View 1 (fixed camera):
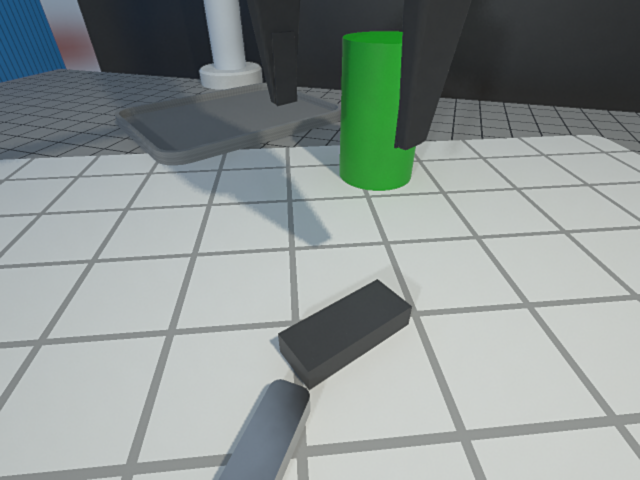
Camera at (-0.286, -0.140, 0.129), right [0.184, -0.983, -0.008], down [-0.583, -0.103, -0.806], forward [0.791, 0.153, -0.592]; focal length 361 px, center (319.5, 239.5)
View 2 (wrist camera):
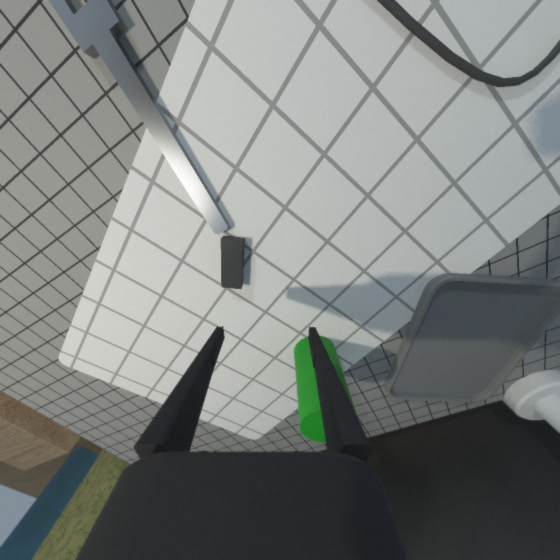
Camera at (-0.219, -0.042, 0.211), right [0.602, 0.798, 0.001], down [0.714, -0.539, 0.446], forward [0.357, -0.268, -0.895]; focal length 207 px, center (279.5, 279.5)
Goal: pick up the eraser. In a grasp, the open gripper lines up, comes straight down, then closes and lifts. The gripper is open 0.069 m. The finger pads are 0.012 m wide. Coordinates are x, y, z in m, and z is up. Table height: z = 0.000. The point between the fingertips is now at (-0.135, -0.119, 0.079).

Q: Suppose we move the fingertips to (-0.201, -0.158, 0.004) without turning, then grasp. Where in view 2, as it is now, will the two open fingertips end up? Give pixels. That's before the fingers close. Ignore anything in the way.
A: (171, 263) and (235, 264)

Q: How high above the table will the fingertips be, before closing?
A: 0.004 m

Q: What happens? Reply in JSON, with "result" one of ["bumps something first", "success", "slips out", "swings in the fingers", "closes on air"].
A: {"result": "bumps something first"}

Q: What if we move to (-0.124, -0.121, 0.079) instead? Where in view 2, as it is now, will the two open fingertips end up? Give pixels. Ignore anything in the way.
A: (230, 341) and (313, 341)

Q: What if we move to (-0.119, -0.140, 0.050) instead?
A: (226, 332) and (295, 332)

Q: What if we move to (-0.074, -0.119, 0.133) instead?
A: (266, 439) and (366, 439)

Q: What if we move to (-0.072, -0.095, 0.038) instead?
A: (290, 331) and (354, 332)
